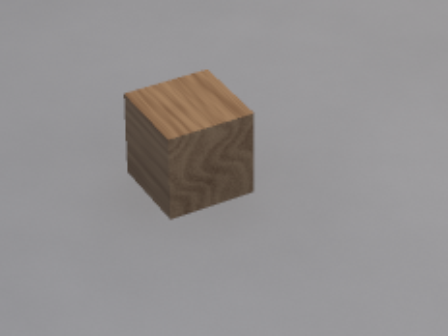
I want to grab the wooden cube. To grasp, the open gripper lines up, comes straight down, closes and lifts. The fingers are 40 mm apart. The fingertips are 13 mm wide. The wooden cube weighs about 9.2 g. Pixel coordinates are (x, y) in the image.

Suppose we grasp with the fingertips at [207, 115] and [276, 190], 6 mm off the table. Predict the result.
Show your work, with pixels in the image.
Way in: clear.
The fingers overlap it by 18 mm from their tips.
Width at the pads: 24 mm
Once gripped, the pads press on it head-on.
Weight: about 9.2 g
Center of mass: [189, 143], 12 mm horizontally from the middle of where it's gripped
The pads can hold that.
Answer: It's held firmly, and lifts cleanly.
